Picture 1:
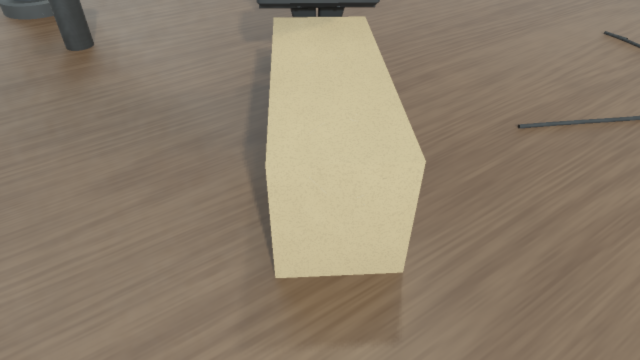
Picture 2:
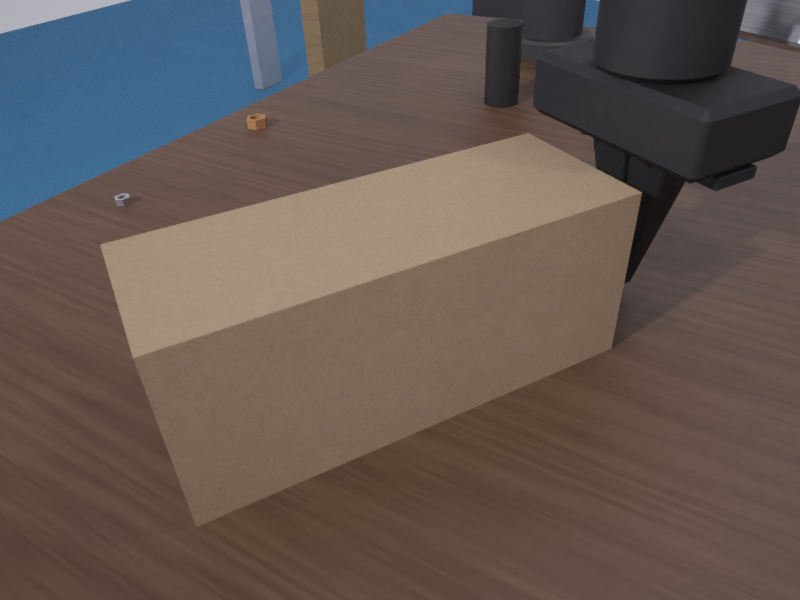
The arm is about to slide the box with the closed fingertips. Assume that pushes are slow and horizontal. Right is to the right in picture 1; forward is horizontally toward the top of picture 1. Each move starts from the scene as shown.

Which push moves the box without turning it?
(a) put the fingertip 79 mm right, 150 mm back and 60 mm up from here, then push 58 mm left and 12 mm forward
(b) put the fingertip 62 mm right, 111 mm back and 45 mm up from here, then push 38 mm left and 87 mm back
(a)
